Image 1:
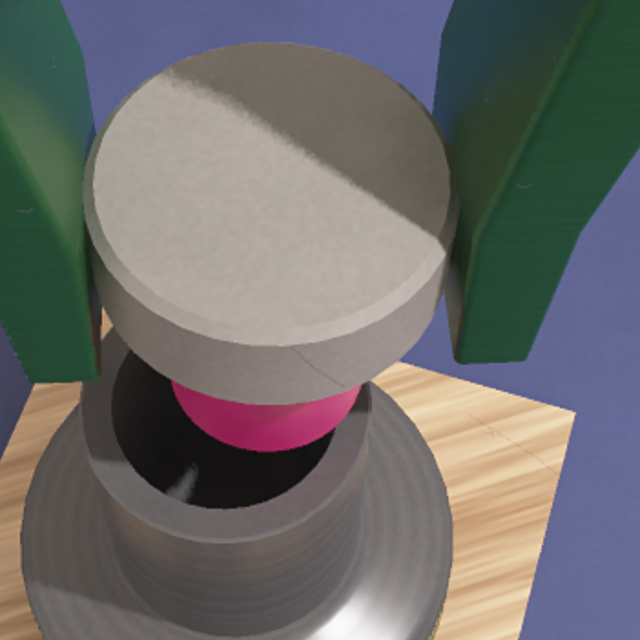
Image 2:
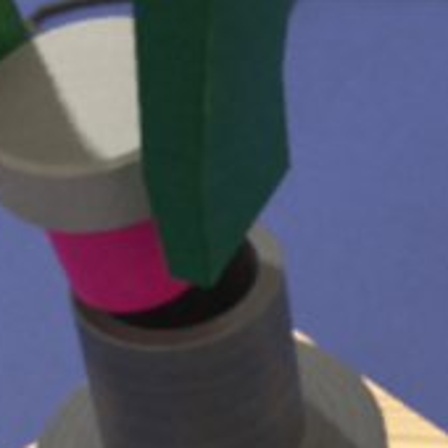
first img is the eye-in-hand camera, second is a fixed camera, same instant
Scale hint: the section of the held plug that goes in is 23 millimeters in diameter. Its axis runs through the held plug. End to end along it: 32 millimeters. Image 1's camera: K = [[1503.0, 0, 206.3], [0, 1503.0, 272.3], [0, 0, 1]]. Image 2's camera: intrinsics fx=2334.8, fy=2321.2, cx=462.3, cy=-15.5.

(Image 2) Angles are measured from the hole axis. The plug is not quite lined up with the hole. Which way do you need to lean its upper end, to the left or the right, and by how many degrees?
To the right, 3°
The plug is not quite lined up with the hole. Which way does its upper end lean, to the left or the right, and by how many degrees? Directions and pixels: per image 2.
To the left, 3°
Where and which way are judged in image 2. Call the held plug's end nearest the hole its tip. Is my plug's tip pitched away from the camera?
Yes.
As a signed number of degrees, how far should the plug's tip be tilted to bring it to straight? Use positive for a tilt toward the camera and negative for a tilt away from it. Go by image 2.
+2°
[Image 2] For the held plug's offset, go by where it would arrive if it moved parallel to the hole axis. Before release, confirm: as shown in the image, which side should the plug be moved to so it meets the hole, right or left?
Right
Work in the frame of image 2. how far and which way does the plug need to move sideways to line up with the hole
5.1 mm right
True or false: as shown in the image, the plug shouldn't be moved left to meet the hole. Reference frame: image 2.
True
